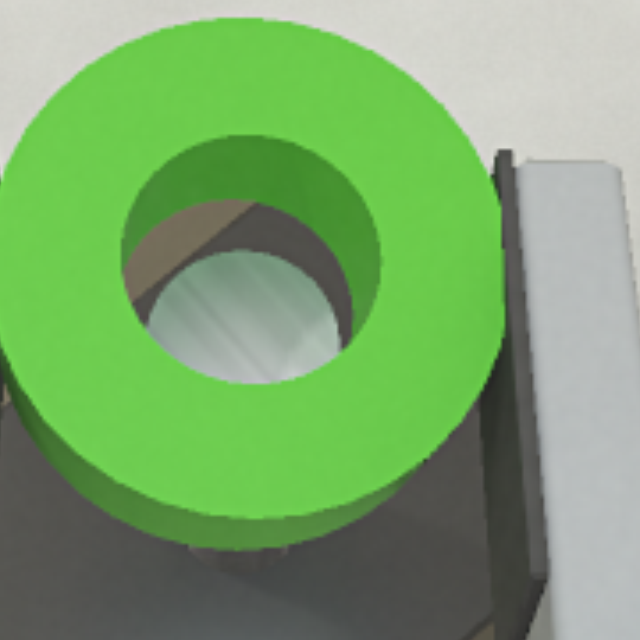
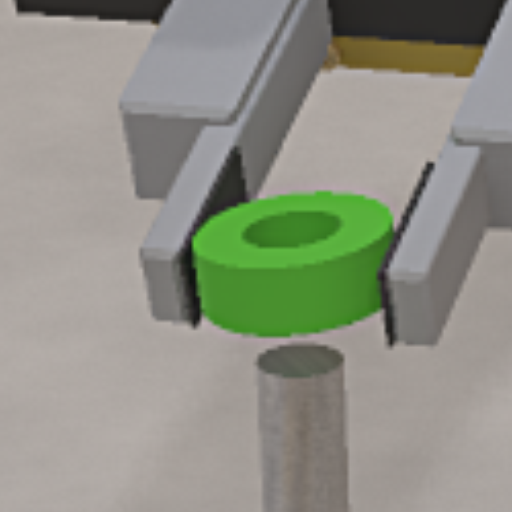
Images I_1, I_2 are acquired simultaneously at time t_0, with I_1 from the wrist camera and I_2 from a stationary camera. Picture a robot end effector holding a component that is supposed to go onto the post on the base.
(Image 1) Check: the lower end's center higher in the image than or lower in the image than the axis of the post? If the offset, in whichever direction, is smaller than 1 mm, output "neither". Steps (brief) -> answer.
Lower end at (235, 311), post at (242, 343)
Gap along the axis ≈ 8.1 mm
Pushed straight on, it lands at (235, 350)
Its miss has a component of 6.7 px down in the image
Scale that way ≈ 17.92 px/mm
Offset = 6.7 / 17.92 = 0.4 mm
Final answer: neither
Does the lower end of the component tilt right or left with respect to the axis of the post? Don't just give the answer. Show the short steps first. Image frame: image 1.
Lower end at (235, 311)
10 mm back along its center line: (254, 248)
If it were straight, that would be at (235, 253)
The difference has a component of 19.1 px right
At about 22.33 px/mm, that's 19.1 / 22.33 = 0.9 mm
Its top leans asin(0.9 / 10) = 5° that way, so its lower end points left
Final answer: Left
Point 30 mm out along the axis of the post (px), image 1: (245, 154)
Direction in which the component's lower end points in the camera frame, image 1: [-0.09, 0.32, 0.94]
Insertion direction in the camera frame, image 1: [-0.01, 0.29, 0.96]
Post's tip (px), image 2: (299, 360)
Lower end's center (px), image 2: (301, 297)
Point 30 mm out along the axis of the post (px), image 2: (290, 126)
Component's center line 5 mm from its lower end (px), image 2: (296, 259)
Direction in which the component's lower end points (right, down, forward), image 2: [0.13, 0.90, 0.41]
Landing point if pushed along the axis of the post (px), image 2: (304, 359)
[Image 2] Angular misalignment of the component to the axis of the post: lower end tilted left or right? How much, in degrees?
5 degrees right
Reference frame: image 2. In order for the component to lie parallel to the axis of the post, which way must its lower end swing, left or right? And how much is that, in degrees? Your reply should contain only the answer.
5 degrees left
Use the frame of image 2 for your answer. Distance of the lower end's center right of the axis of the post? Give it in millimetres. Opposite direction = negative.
0.5
